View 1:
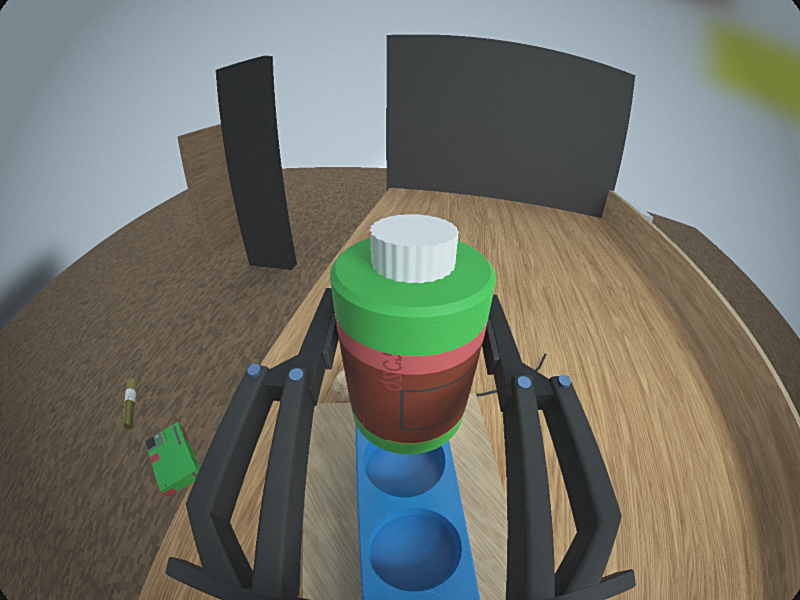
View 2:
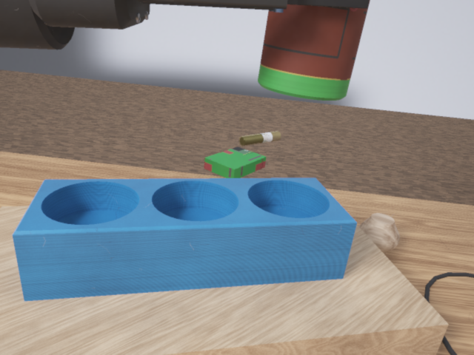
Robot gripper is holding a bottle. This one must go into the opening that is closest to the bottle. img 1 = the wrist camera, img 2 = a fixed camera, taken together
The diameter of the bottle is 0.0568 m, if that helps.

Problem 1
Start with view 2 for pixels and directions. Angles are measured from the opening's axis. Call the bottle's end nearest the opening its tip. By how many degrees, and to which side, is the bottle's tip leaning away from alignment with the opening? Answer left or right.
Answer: 3 degrees, left
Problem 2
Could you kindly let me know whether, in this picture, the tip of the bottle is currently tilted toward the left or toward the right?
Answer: The tip is tilted toward the left.
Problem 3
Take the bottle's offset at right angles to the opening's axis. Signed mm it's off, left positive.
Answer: 3.0 mm
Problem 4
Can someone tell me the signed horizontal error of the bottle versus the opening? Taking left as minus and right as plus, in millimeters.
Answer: -3.0 mm
